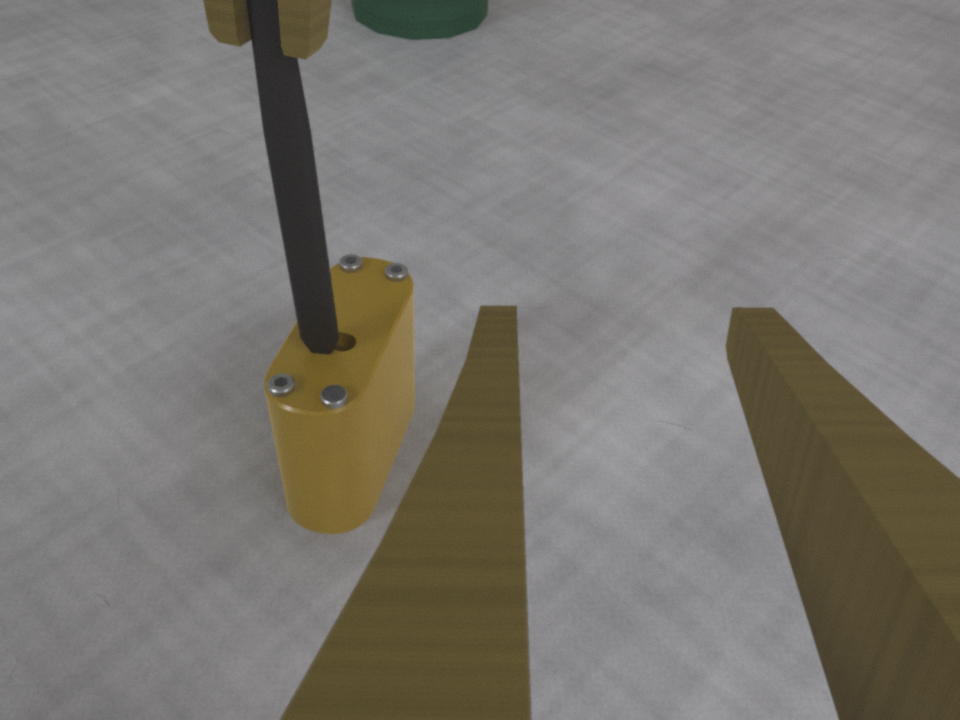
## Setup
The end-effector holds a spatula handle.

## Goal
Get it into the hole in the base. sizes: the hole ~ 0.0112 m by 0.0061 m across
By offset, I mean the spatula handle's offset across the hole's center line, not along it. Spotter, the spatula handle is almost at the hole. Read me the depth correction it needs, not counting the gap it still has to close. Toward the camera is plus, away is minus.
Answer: -3.4 mm
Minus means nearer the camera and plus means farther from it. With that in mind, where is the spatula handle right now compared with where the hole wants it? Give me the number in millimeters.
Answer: -3.4 mm
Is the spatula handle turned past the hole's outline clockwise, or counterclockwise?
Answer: counterclockwise
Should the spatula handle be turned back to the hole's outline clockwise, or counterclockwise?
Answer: clockwise
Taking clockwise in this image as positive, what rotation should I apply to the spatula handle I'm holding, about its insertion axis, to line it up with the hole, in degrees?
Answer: +7°
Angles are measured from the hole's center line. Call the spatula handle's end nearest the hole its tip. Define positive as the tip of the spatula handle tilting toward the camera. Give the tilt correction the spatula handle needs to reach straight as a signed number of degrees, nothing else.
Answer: -3
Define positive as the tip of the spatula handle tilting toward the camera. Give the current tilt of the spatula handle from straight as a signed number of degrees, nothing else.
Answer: 3
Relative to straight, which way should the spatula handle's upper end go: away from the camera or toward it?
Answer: Its upper end should go toward the camera.
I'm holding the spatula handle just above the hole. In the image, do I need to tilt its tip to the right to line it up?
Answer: No
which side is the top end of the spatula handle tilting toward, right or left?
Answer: left
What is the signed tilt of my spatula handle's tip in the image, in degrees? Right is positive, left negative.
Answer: 2°
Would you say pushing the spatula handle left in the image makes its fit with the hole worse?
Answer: Yes
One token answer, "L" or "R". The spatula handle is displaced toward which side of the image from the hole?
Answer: L
